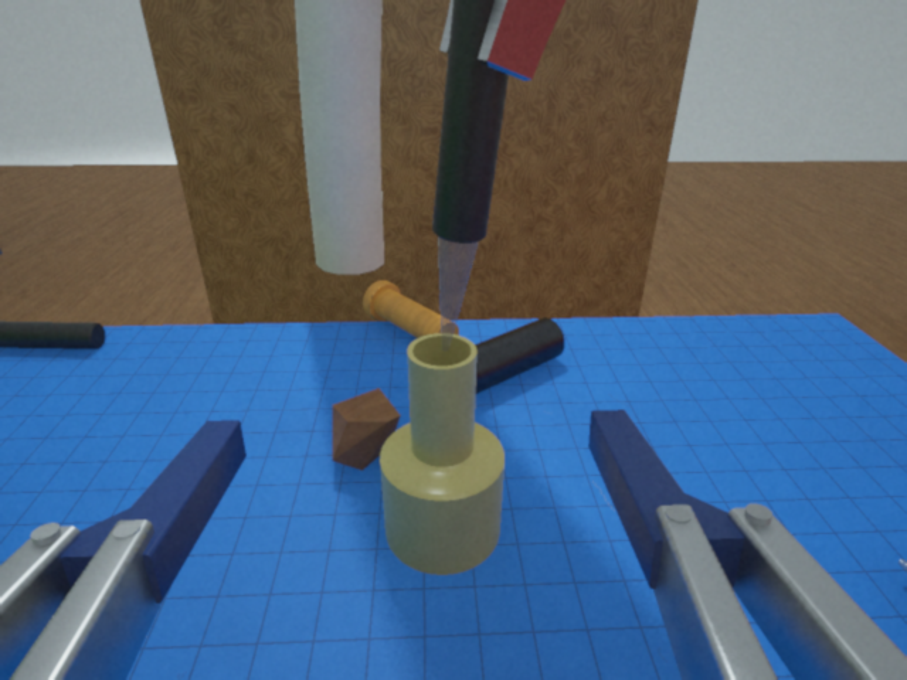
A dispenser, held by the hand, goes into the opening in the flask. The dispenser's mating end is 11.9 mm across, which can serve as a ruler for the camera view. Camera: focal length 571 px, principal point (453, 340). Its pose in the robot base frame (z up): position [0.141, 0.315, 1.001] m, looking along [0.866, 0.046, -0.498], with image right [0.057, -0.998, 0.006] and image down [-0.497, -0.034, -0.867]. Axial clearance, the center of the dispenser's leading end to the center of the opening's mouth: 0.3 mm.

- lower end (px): (445, 349)
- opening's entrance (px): (442, 350)
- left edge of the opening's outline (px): (412, 350)
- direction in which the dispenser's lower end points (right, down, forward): [-0.11, 0.87, 0.49]
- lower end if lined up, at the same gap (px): (442, 349)
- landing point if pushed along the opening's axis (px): (445, 350)
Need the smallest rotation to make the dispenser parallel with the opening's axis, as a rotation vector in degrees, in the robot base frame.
[-6, -1, 0]
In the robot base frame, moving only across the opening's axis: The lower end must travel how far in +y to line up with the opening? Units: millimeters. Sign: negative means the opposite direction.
1.0
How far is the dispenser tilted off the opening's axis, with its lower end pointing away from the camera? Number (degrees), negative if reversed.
-0.5
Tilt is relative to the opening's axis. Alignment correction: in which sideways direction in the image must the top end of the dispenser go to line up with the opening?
Left
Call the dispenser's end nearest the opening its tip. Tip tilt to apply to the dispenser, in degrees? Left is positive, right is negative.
-5.8°
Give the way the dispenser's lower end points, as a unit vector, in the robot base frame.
[-0.02, 0.10, -0.99]
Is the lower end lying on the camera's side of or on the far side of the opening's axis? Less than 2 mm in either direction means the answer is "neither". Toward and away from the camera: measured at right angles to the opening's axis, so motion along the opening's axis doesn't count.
neither
